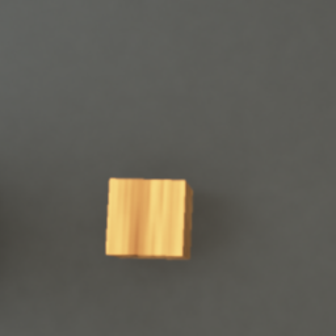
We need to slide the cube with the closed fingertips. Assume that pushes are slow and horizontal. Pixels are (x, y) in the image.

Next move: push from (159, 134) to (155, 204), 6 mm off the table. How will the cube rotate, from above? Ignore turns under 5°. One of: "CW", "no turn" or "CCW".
no turn

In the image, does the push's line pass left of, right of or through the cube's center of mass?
Through it

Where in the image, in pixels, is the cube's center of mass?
(151, 220)
